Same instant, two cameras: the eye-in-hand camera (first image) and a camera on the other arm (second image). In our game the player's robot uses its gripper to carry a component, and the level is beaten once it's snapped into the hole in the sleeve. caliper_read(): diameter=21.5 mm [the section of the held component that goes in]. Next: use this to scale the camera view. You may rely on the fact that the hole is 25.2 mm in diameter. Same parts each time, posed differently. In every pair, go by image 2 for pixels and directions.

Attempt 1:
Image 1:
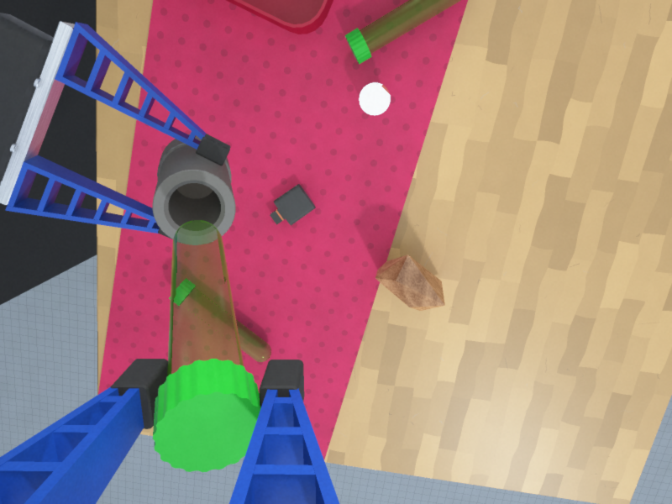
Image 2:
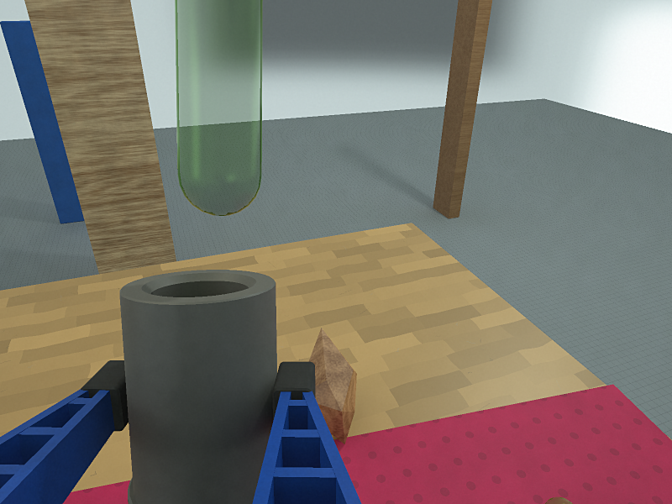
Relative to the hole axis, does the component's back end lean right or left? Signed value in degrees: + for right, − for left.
2
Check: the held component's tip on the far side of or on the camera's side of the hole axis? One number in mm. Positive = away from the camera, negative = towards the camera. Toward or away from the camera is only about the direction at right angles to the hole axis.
1.9
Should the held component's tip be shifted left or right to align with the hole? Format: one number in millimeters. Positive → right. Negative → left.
-5.8
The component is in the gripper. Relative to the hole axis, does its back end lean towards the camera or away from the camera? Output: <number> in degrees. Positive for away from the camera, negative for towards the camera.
2
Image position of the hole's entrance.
x=200, y=283
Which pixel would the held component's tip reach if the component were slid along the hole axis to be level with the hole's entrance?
x=223, y=280
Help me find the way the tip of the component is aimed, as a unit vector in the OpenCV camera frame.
[-0.02, 0.99, 0.12]

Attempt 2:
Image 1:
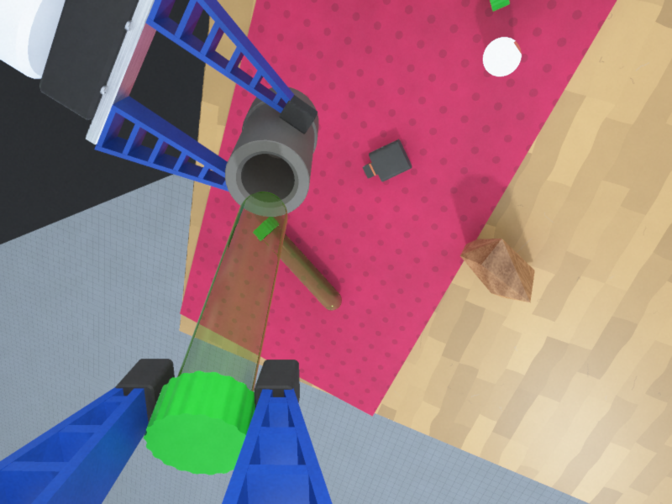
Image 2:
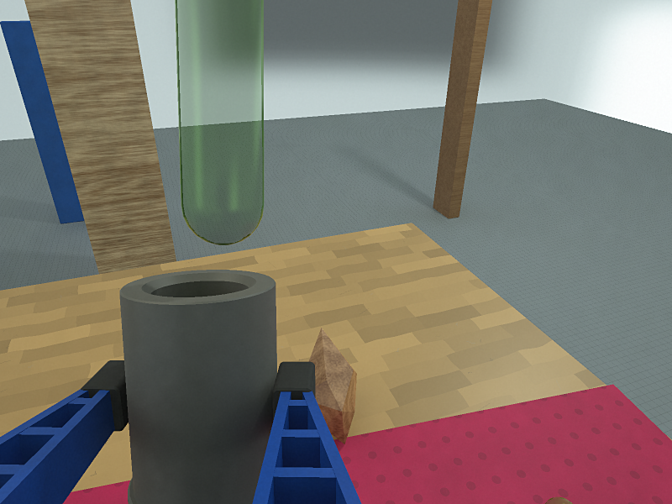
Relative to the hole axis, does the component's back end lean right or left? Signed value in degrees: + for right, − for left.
1
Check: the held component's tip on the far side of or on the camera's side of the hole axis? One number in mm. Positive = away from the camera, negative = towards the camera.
2.5
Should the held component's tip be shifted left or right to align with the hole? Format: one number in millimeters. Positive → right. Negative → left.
-6.4
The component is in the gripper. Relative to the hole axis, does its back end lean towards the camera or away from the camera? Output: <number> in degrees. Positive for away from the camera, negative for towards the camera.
-1
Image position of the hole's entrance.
x=200, y=283
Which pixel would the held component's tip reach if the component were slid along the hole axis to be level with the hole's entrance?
x=225, y=280
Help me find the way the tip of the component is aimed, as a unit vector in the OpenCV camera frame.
[-0.02, 0.99, 0.16]

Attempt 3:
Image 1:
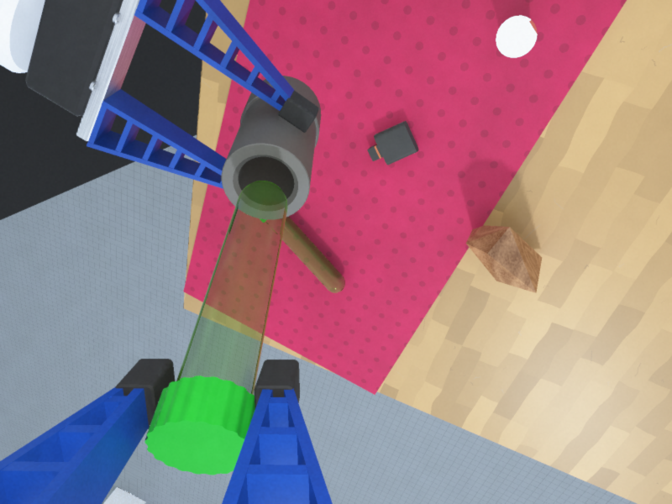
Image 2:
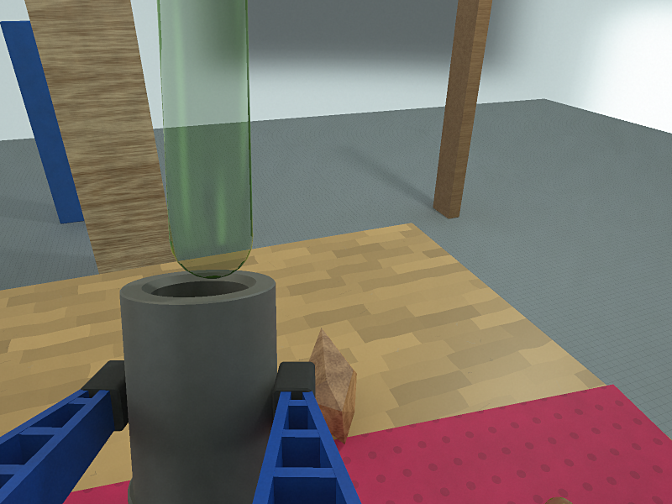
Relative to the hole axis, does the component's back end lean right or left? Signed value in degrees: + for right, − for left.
0
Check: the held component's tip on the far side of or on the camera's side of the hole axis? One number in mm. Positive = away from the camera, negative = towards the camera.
1.1
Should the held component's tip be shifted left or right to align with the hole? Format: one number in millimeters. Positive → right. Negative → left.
-3.3
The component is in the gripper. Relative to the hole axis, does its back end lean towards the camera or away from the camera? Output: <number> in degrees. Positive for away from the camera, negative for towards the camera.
0
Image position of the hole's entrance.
x=200, y=283
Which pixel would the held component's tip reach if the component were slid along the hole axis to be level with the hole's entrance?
x=213, y=282
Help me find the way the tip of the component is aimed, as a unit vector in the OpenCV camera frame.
[0.00, 0.99, 0.16]
